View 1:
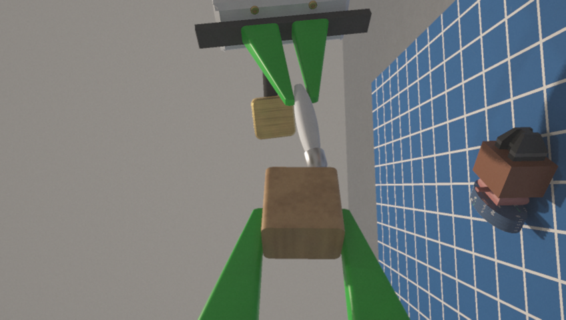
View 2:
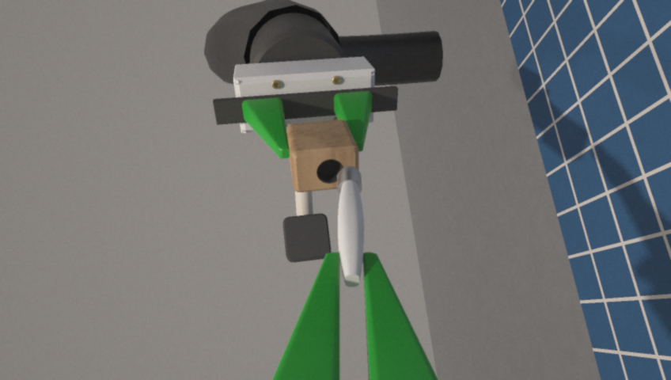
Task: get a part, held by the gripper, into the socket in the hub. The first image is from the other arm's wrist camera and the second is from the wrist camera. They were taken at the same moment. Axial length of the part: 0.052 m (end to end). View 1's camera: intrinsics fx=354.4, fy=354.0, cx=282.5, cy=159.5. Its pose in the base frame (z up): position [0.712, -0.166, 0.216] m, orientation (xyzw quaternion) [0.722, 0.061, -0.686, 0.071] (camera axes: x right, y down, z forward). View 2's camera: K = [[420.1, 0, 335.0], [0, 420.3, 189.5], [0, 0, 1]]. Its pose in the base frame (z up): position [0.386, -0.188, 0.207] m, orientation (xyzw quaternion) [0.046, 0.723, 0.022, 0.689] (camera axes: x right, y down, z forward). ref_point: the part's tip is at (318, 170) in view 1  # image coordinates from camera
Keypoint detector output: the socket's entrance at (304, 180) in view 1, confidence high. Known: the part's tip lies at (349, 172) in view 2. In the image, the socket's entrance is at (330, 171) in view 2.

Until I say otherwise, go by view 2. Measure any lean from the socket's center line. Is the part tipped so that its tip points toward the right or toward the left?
Its tip points toward the right.

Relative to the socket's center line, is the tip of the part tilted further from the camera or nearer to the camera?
Nearer

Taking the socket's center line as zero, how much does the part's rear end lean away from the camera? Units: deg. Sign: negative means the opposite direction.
+9

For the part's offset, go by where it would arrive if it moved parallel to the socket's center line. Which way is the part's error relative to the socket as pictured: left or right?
Right

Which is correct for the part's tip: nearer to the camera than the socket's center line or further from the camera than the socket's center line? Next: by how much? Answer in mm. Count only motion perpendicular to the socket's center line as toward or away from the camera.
Nearer, 2.1 mm

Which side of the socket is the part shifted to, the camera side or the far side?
The camera side, 2.1 mm.

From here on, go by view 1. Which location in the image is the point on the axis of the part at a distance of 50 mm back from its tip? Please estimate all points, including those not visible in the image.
(299, 91)

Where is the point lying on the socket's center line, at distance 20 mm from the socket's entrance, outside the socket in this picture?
(303, 148)

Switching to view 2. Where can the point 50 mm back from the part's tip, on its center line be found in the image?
(352, 275)

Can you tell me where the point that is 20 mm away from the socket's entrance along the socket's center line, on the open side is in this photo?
(337, 196)

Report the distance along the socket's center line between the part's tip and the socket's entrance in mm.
9.7 mm

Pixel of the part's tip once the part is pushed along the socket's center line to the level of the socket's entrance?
(345, 161)

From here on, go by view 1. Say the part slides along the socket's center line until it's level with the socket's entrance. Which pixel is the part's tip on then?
(319, 186)

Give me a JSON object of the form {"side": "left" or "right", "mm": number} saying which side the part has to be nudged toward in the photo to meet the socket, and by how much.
{"side": "left", "mm": 6.1}
